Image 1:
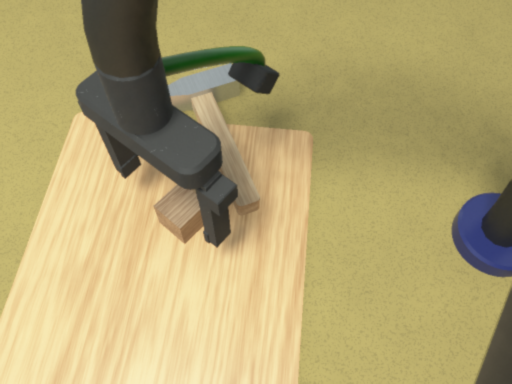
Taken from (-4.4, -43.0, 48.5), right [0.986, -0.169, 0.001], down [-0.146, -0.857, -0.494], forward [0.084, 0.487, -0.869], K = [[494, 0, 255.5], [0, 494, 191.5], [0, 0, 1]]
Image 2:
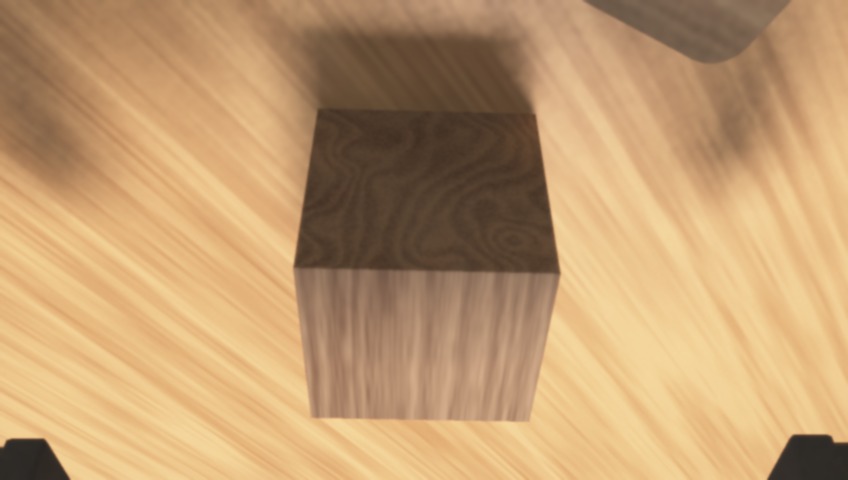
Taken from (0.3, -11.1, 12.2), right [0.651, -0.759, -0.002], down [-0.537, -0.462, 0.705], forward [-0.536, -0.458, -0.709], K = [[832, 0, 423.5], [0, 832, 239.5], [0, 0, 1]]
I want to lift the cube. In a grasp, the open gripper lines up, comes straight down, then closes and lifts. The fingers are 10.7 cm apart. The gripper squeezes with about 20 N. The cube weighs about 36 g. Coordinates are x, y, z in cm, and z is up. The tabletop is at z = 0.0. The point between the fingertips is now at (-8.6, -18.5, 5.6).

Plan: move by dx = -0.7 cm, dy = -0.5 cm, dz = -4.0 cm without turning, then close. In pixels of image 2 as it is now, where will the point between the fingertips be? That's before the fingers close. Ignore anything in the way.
(415, 313)

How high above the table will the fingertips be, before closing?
1.7 cm

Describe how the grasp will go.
It's held firmly, and lifts cleanly.
